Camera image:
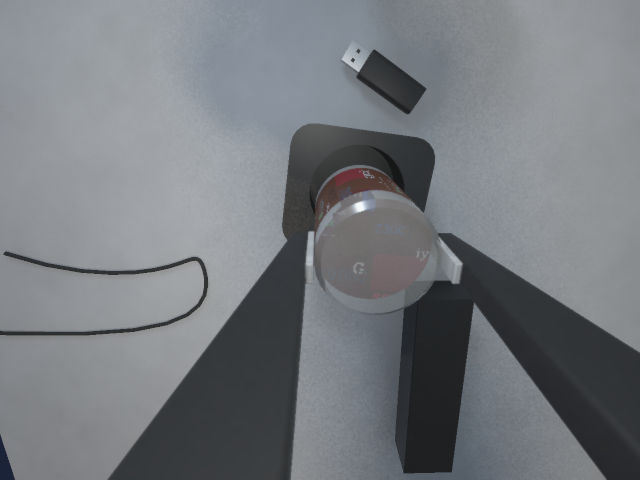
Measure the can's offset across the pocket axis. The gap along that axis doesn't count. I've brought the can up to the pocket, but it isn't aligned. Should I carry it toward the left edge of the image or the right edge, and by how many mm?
The right edge, 2.0 mm
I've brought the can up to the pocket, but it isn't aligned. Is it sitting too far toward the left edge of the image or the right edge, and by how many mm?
The left edge, 2.0 mm
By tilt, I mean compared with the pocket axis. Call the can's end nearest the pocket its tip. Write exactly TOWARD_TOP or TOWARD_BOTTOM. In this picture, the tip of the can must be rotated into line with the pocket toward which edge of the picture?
TOWARD_BOTTOM
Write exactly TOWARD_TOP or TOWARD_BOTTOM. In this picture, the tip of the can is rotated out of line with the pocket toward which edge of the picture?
TOWARD_TOP
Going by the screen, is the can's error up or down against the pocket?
The error is down on the screen.
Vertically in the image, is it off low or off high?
Low
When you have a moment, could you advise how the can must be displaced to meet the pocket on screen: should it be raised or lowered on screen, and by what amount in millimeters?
Raised, 2.9 mm
